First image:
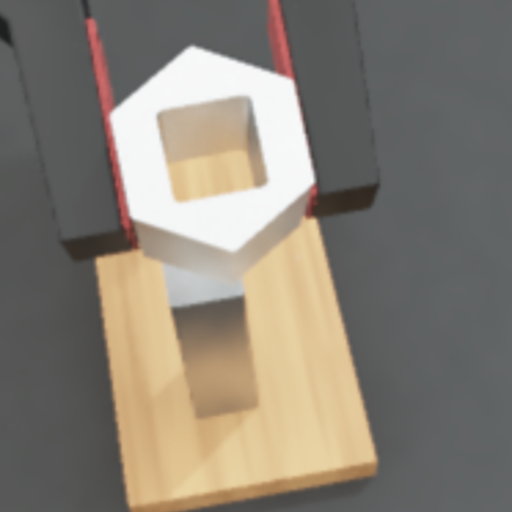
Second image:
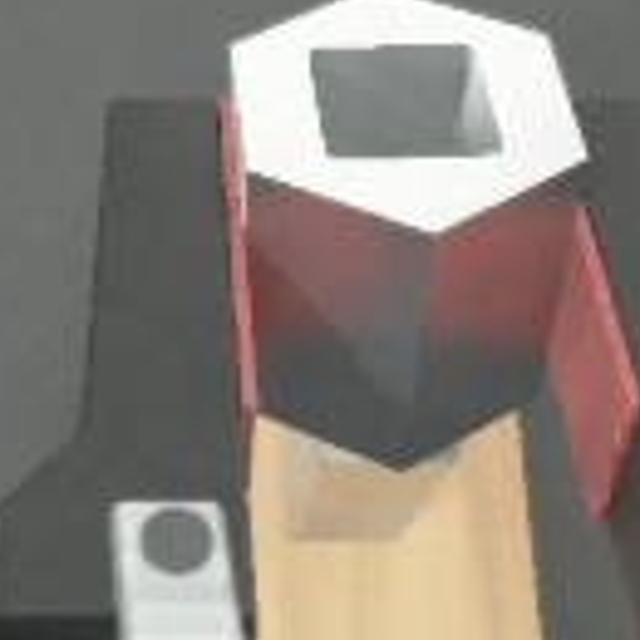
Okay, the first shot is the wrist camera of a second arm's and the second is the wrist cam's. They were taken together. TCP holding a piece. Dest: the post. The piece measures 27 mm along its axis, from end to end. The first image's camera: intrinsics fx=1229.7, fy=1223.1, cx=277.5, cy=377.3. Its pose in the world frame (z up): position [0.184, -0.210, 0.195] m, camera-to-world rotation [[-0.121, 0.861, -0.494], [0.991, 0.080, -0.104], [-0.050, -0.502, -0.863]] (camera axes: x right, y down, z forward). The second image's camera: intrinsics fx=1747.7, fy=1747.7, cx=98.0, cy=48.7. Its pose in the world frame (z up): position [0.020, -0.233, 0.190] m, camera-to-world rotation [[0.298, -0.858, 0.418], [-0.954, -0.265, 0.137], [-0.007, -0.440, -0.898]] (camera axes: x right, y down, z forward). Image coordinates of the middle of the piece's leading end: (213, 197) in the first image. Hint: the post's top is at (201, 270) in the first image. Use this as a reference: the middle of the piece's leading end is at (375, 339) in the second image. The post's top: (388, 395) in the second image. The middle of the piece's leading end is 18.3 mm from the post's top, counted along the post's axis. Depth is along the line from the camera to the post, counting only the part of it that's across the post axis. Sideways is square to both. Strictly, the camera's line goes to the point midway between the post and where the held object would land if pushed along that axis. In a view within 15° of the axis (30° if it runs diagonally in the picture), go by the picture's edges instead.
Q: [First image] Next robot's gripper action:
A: Swing the piece's top 25 deg to the far side, pivoting on its bottom. Move the piece 4 mm left. Then push it straight on.
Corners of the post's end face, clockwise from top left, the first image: (159, 247), (233, 234), (245, 294), (169, 308)
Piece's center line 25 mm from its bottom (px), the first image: (212, 151)
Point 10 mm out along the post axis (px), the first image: (195, 234)
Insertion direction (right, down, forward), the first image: [0.05, 0.50, 0.86]
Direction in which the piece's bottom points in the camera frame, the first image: [-0.05, 0.10, 0.99]
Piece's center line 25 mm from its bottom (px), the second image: (400, 115)
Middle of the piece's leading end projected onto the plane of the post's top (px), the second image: (349, 396)
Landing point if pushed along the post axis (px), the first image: (223, 266)

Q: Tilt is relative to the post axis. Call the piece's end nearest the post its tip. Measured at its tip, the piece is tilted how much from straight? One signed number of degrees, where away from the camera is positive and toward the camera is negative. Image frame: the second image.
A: -22°
